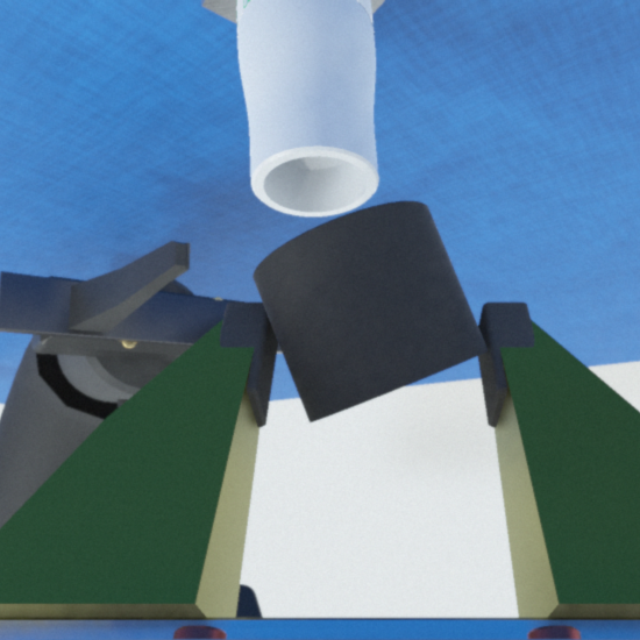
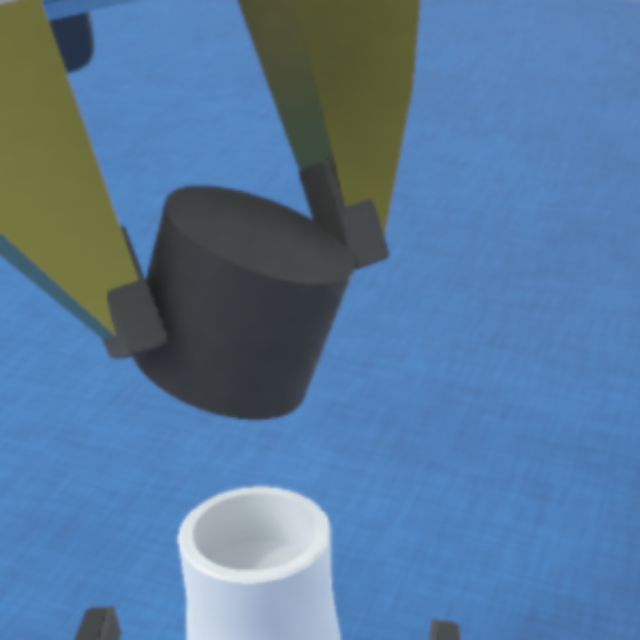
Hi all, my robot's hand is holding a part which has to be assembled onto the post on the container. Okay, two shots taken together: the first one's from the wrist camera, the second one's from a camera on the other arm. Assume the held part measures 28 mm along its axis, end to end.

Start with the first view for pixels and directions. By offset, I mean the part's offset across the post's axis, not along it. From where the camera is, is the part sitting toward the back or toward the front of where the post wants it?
front
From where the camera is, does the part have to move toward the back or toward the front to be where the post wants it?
back
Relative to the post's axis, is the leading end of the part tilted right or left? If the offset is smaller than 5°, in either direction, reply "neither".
left
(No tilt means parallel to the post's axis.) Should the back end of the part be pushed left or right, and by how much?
Left, 18°
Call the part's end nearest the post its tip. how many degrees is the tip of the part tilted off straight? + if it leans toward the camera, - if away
+10°
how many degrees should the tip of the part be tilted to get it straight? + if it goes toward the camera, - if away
-10°
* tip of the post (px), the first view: [316, 186]
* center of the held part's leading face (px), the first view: [341, 245]
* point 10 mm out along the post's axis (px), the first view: [318, 226]
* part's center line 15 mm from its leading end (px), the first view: [372, 321]
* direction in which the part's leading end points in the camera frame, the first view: [-0.37, -0.93, 0.07]
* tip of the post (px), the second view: [254, 530]
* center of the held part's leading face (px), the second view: [219, 367]
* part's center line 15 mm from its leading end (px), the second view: [241, 297]
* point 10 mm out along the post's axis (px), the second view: [251, 487]
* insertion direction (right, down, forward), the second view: [0.00, 0.78, 0.63]
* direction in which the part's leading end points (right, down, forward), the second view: [-0.35, 0.74, 0.58]
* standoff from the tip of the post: 24 mm
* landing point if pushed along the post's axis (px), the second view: [230, 471]
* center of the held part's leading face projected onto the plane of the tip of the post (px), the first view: [333, 131]
